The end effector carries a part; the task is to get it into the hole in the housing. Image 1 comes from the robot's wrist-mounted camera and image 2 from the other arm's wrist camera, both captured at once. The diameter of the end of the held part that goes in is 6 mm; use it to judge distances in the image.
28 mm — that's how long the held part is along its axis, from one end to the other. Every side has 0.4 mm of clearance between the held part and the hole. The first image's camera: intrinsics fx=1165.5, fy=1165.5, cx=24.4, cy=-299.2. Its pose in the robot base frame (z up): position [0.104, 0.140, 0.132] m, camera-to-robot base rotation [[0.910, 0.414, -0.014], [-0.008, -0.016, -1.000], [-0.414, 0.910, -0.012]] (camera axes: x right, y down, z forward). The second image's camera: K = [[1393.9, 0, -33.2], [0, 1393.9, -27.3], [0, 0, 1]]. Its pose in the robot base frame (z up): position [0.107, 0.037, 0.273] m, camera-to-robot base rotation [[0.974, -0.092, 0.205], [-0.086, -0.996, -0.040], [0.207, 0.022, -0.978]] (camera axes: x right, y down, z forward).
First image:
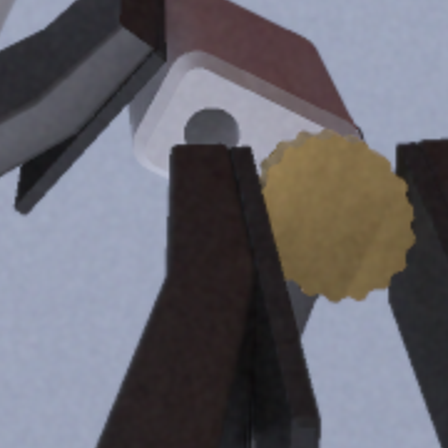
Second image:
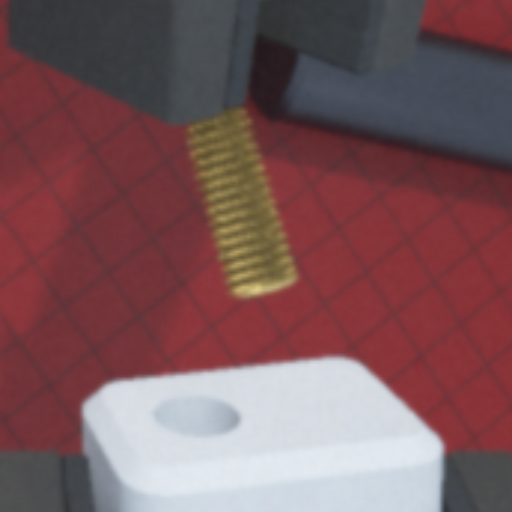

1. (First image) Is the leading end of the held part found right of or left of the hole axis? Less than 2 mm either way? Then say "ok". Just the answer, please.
Right
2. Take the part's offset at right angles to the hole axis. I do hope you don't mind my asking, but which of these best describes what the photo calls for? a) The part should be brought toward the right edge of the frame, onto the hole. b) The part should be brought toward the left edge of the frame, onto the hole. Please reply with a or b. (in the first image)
b
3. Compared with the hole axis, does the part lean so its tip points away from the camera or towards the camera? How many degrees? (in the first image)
20° away
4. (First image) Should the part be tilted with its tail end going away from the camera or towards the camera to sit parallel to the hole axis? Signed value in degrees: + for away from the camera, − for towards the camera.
20
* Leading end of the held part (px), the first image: (290, 170)
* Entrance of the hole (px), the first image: (211, 134)
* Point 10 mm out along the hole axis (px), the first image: (222, 177)
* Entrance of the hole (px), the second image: (197, 415)
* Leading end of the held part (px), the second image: (263, 286)
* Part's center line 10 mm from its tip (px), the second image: (228, 167)
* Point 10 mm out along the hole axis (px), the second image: (197, 296)
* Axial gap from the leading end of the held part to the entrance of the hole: 8.6 mm
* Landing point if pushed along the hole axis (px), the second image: (262, 385)
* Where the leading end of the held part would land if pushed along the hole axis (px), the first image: (276, 134)
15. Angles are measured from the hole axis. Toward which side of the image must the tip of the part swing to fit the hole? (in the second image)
Left
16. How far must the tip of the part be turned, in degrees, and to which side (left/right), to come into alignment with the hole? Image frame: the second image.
16 degrees, left
